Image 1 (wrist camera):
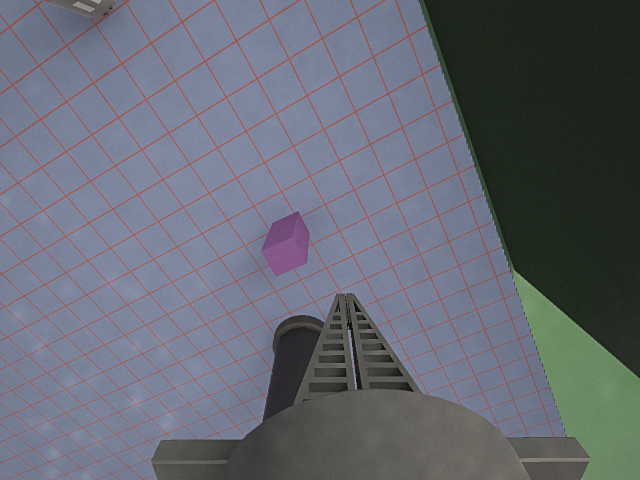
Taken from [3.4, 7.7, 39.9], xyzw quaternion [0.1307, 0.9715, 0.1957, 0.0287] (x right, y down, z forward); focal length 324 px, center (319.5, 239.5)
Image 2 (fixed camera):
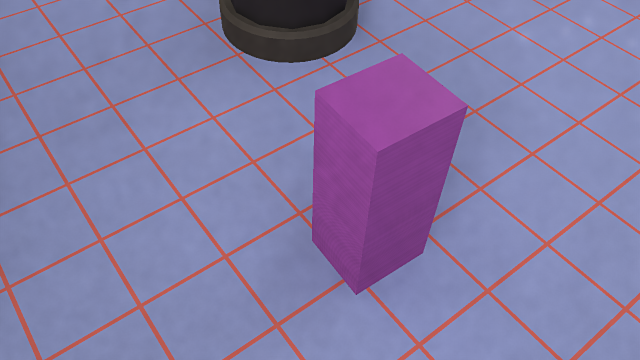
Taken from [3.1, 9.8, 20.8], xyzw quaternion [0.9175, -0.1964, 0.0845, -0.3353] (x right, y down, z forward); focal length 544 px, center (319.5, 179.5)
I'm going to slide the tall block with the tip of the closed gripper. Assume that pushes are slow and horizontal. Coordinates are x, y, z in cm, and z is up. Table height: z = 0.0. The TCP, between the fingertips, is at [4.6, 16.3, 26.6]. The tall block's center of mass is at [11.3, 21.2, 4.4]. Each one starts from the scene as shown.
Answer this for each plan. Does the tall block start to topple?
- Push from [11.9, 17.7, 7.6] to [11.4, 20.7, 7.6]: Yes.
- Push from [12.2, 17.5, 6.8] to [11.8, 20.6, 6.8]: Yes.
